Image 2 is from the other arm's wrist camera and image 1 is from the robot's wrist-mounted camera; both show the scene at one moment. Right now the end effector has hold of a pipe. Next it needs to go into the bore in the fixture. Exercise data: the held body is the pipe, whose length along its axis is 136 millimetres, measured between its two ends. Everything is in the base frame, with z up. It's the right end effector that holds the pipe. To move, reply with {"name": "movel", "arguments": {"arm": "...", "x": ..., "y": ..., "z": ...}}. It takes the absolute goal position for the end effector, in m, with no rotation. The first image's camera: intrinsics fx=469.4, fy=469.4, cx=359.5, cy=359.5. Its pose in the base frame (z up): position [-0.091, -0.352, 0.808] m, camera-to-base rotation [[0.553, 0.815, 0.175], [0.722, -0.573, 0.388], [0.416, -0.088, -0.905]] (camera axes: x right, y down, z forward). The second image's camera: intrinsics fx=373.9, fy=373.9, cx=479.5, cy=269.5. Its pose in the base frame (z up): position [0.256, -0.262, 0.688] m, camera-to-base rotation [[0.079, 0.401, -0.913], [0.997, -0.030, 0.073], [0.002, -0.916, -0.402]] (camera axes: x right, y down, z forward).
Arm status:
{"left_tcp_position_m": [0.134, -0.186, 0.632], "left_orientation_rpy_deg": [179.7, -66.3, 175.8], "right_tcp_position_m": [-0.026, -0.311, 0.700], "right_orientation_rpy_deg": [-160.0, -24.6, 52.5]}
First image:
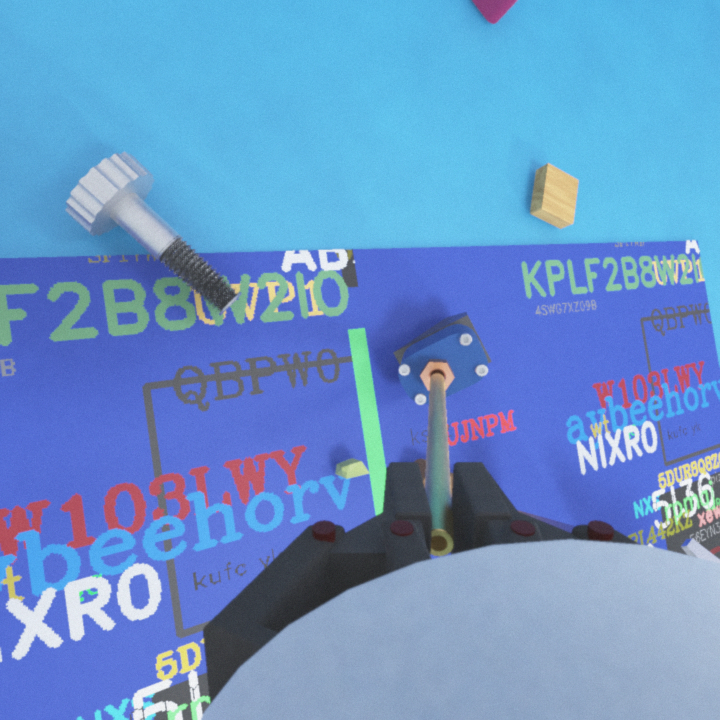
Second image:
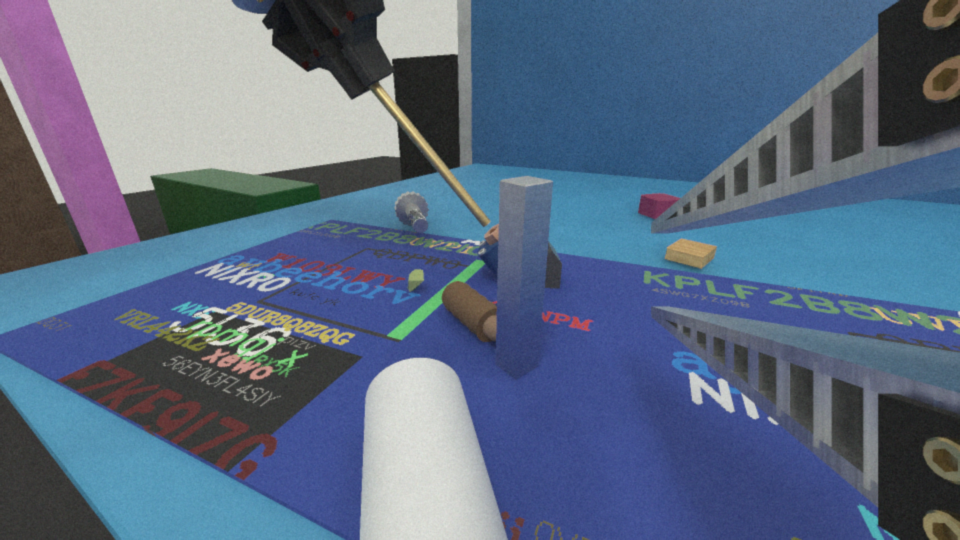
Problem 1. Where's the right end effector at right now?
[-0.026, -0.311, 0.700]
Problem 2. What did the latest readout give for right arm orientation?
[-160.0, -24.6, 52.5]
